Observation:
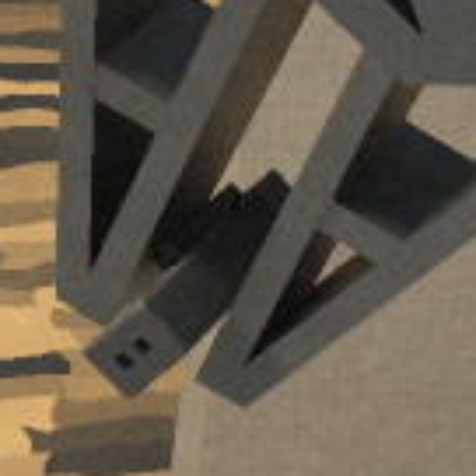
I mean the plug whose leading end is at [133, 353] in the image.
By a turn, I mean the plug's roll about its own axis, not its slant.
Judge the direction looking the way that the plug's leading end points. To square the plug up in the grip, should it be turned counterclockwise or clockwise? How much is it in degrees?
18° clockwise

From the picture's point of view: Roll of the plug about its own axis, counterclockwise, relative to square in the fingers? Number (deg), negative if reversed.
-18

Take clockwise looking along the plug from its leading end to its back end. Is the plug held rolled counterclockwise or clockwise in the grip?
clockwise
